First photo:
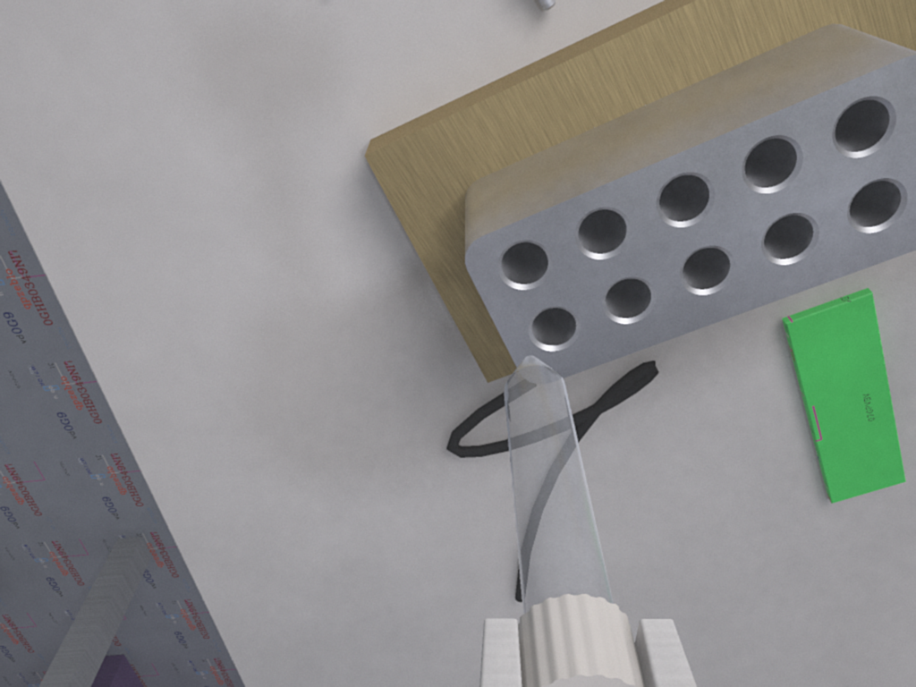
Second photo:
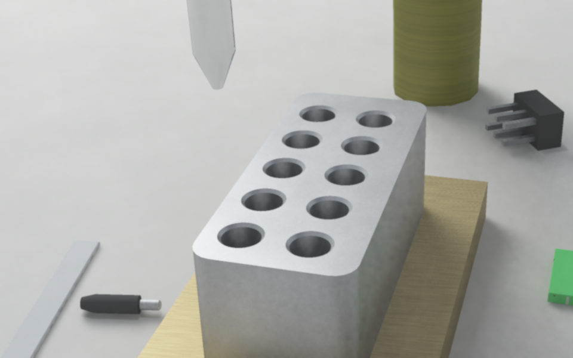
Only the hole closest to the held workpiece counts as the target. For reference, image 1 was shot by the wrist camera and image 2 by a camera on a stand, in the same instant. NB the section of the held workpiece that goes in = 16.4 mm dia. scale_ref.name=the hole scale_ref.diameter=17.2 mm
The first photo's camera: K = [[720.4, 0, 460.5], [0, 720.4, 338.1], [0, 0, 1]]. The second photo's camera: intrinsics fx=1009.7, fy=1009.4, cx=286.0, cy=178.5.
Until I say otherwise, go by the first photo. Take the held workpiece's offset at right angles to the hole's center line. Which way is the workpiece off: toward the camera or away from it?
Toward the camera, 3.5 mm.
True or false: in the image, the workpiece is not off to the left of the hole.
False
